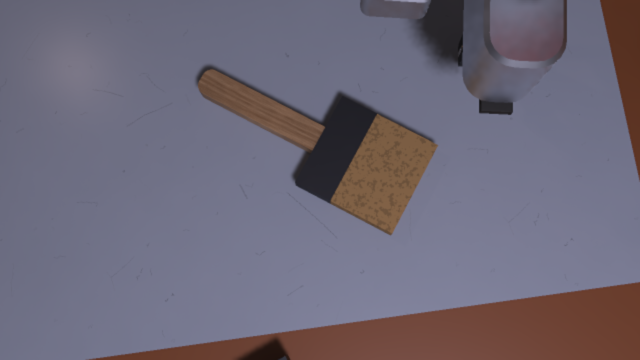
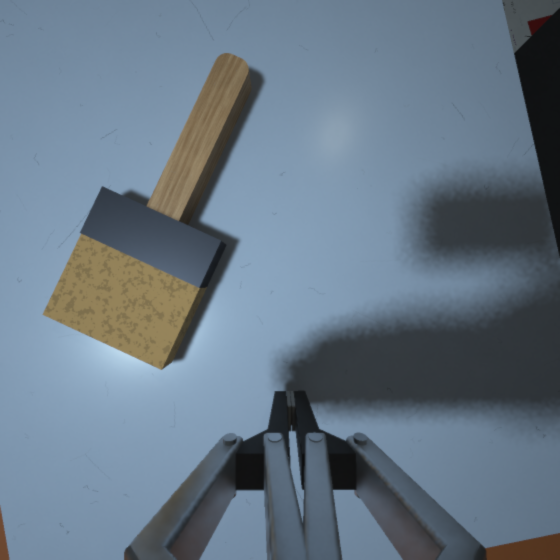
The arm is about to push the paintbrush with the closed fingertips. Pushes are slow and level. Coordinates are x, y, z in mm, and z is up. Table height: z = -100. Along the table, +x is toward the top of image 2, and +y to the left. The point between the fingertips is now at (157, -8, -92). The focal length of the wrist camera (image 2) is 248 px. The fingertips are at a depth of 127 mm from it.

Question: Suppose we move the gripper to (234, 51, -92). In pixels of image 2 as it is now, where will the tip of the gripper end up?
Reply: (176, 253)

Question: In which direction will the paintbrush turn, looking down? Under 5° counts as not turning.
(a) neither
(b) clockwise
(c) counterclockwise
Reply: a
